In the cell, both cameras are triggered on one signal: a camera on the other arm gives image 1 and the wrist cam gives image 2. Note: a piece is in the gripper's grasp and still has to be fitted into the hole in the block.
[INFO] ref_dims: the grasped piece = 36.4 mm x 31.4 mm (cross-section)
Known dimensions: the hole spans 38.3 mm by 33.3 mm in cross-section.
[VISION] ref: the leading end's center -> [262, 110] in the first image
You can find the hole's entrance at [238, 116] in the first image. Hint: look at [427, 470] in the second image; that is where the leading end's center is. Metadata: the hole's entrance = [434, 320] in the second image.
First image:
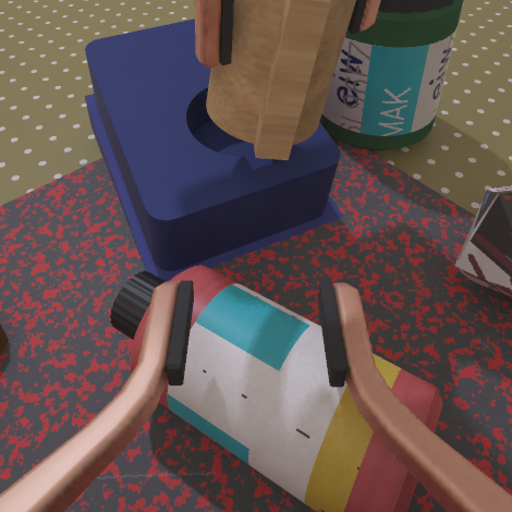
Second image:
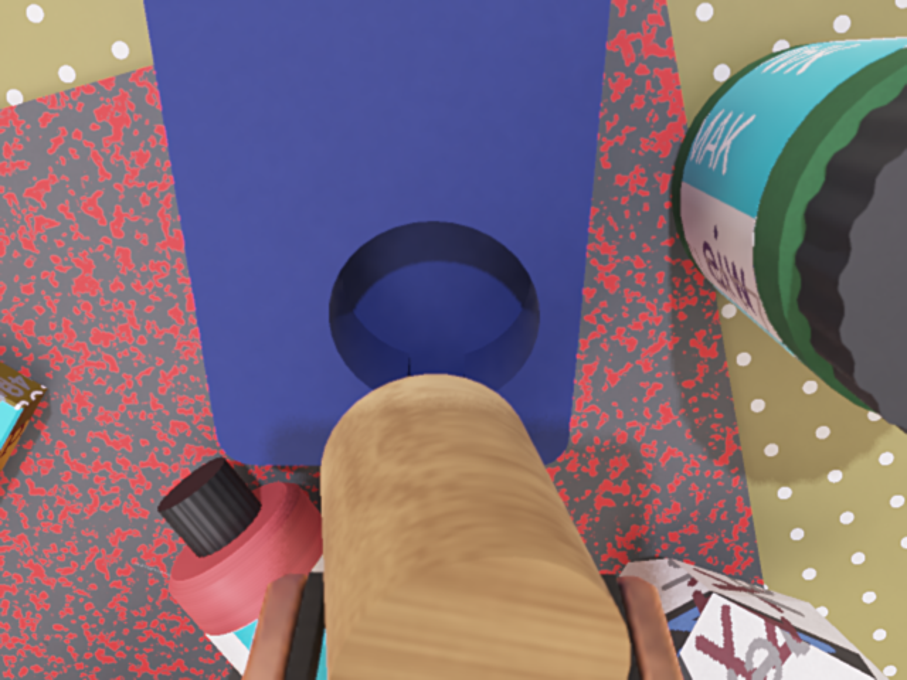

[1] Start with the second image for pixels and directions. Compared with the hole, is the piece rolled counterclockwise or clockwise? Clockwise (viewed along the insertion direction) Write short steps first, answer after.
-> Across its leading end, its midline runs from [326, 446] to [521, 492]
Matched to the hole, that would run from [321, 480] to [529, 461]
So it's rolled about 21° clockwise
Answer: clockwise
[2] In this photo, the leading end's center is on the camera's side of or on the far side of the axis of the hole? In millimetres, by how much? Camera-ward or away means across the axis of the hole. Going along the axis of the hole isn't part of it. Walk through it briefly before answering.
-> The second image: leading end at [427, 470], hole at [434, 320]
The first image: leading end at [262, 110], hole at [238, 116]
Let g be the gap along the axis, d the offset away from the second image's camera, and s the offset to the right in the second image
s ≈ 0.2 mm
In the second image it looks 22.3 mm out along the axis: 0.47 g + 0.88 d = 22.3
In the first image it looks 2.0 mm out along the axis: 0.7 g - 0.65 d + 0.28 s = 2.0
Solving: g = 17.6 mm, d = 15.9 mm
Answer: far side, 15.9 mm
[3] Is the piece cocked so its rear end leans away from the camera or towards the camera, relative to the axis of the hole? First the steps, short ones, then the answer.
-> Leading end at [427, 470]
30 mm back along its center line: [463, 608]
If it were straight, that would be at [419, 633]
The difference has a component of 22.6 px towards the camera
At about 6.07 px/mm, that's 22.6 / 6.07 = 3.7 mm
Its rear end leans asin(3.7 / 30) = 7° that way, so its leading end points away from the camera
Answer: towards
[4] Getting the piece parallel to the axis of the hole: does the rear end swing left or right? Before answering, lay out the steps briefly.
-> Leading end at [427, 470]
30 mm back along its center line: [463, 608]
If it were straight, that would be at [419, 633]
The difference has a component of 42.5 px right
At about 8.65 px/mm, that's 42.5 / 8.65 = 4.9 mm
Its rear end leans asin(4.9 / 30) = 9° that way, so its leading end points left
Answer: left
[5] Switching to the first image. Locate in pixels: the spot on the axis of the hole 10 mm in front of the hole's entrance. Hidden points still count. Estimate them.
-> [240, 92]
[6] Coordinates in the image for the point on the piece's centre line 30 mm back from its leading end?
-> [285, 9]
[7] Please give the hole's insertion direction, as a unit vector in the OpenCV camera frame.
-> [-0.06, 0.68, 0.73]
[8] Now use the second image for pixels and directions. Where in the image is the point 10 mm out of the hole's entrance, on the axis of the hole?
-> [432, 352]
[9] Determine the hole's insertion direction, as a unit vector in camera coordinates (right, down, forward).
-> [0.00, -0.49, 0.87]
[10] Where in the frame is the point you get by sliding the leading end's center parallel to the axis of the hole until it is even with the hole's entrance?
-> [431, 404]
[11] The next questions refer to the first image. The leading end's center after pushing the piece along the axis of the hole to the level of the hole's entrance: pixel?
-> [258, 151]
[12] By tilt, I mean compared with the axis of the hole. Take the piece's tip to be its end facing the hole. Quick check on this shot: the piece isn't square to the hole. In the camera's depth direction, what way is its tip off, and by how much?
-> Toward the camera, 11°
